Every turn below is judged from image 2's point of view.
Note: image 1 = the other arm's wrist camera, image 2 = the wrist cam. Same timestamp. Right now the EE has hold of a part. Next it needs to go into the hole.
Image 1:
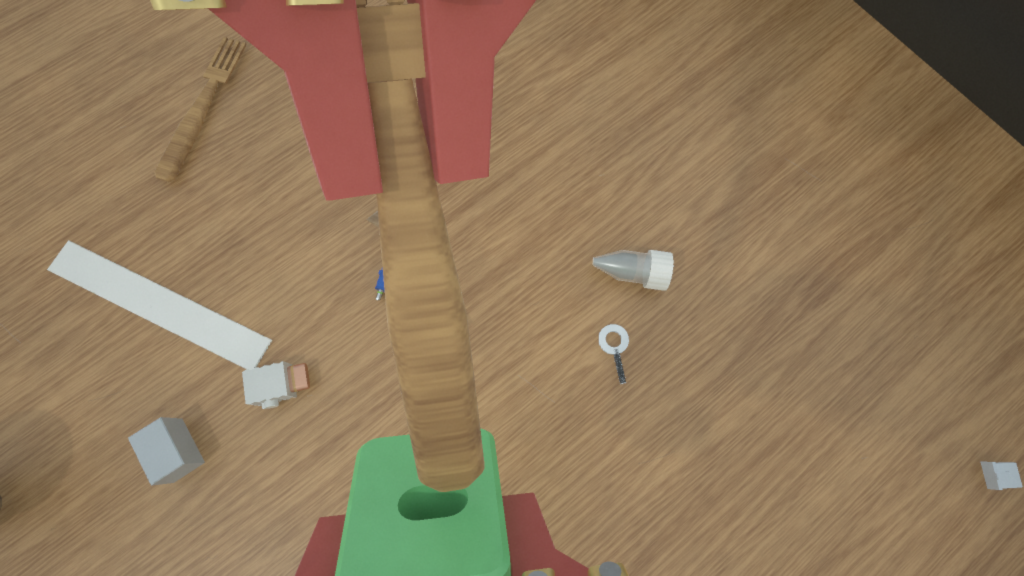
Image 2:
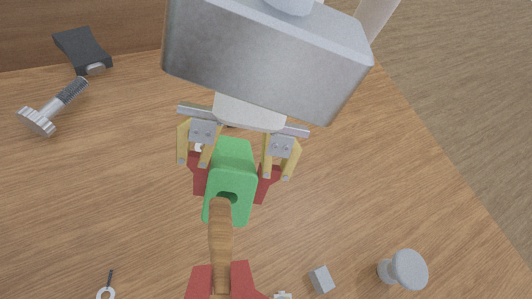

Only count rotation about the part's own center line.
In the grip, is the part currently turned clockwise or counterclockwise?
clockwise
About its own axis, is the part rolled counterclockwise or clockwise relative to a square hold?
clockwise
